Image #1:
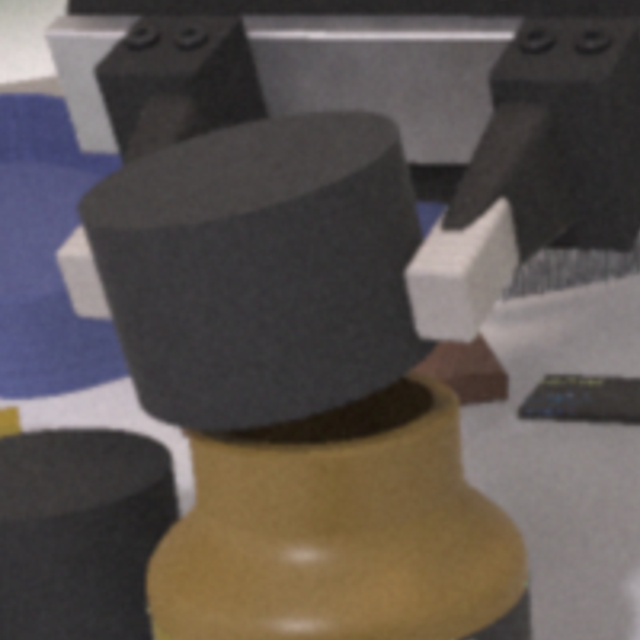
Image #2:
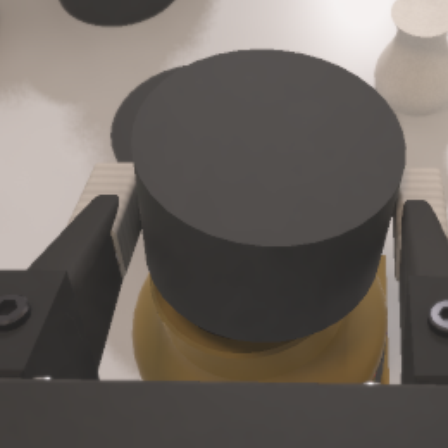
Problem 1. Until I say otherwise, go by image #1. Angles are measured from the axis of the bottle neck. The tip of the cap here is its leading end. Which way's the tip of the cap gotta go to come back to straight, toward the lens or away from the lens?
Toward

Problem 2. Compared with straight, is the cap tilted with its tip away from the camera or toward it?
It's tilted with its tip away from the camera.

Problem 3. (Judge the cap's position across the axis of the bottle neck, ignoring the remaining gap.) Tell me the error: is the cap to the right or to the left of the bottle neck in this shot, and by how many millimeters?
To the left, 3.7 millimeters

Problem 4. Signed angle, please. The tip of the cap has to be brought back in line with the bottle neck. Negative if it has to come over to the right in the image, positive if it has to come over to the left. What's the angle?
9.1°

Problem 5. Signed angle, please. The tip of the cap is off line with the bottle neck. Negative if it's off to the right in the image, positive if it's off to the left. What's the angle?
-9.1°

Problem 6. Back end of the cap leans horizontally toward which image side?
Left
